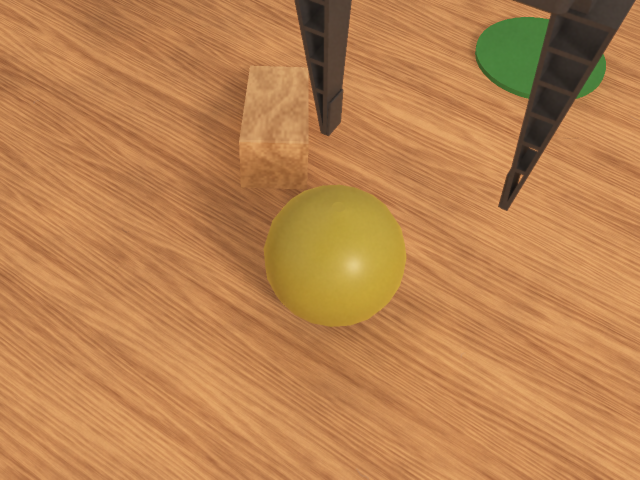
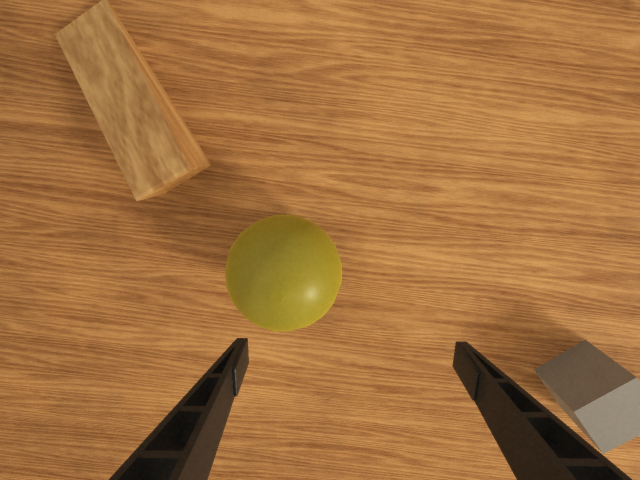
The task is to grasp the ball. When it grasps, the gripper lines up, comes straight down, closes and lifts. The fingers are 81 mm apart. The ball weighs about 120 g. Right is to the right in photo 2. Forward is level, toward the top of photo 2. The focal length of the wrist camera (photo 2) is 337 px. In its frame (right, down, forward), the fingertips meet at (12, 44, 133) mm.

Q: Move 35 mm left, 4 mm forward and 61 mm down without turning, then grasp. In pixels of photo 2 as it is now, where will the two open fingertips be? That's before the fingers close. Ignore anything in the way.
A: (209, 281) and (352, 283)

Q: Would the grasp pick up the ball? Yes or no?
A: No

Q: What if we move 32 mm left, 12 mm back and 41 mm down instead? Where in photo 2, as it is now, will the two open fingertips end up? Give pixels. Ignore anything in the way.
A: (205, 324) and (359, 326)

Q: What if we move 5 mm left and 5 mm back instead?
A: (236, 361) and (439, 365)

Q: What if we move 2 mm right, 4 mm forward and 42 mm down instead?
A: (269, 297) and (428, 299)
